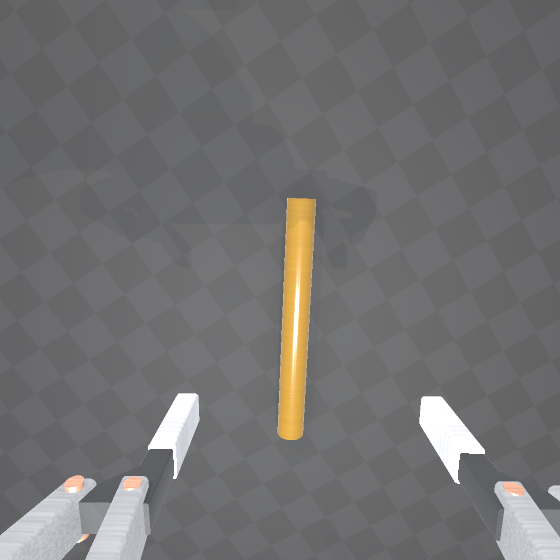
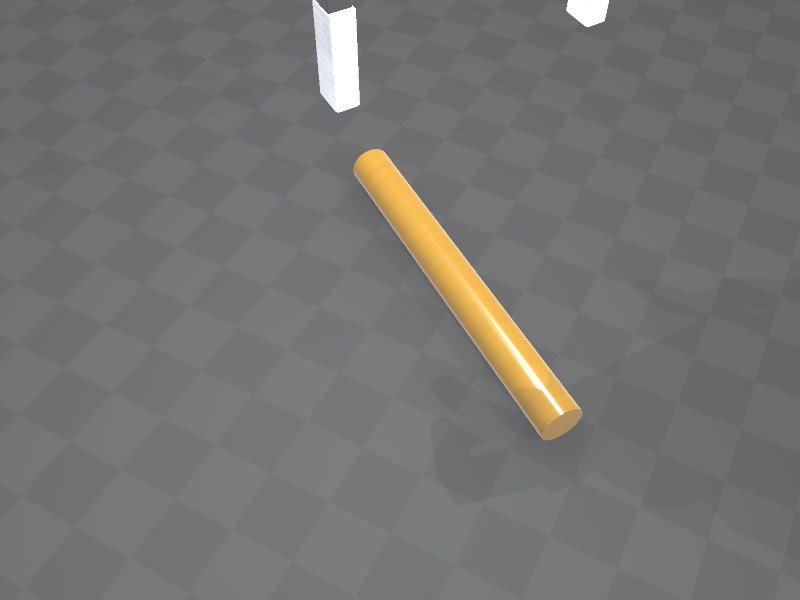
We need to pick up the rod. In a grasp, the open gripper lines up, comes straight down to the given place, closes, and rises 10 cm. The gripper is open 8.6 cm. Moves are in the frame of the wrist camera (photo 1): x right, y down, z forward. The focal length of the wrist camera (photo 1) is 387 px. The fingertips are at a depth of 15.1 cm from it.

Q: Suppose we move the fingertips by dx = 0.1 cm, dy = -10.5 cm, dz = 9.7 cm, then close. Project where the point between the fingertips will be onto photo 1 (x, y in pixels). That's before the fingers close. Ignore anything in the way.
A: (299, 194)

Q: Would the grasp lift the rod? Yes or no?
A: Yes
